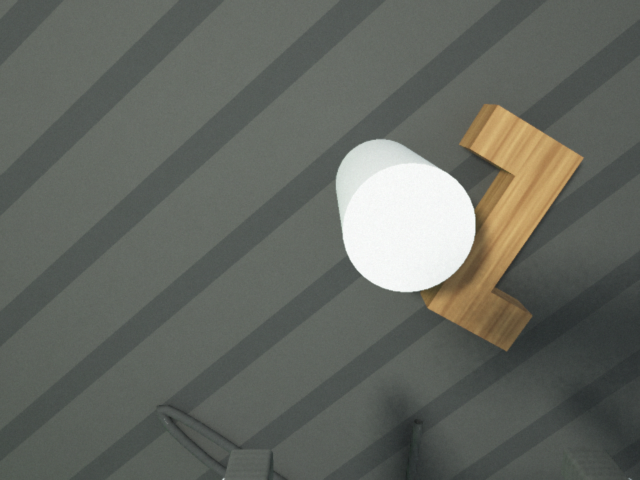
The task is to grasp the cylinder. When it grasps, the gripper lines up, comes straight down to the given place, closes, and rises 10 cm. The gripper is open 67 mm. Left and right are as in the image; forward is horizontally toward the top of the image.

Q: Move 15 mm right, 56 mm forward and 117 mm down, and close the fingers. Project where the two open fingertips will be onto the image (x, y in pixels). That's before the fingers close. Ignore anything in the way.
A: [330, 160] and [492, 159]

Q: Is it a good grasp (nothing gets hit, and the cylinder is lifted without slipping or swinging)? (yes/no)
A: no
